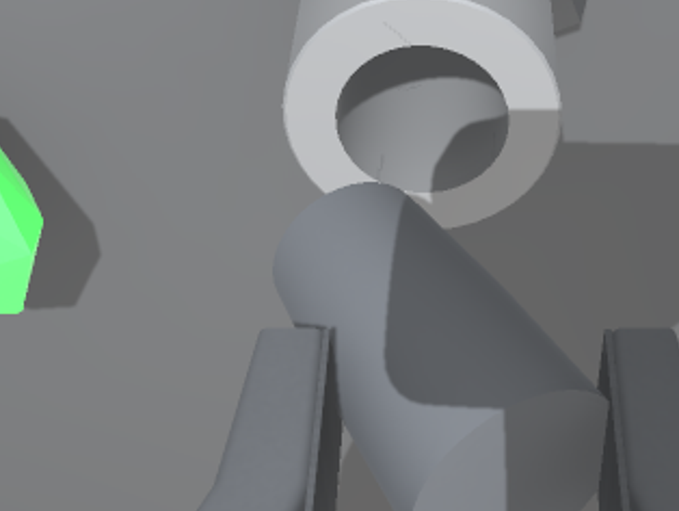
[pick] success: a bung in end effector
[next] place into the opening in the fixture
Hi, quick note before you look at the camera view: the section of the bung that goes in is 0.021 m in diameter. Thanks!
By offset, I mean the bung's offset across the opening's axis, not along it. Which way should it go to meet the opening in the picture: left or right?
Right

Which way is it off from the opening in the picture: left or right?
Left

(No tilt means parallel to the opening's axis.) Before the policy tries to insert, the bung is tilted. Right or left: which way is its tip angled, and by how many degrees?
Left, 28 degrees

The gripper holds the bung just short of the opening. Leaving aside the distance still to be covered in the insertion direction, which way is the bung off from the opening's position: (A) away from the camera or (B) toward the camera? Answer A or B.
A
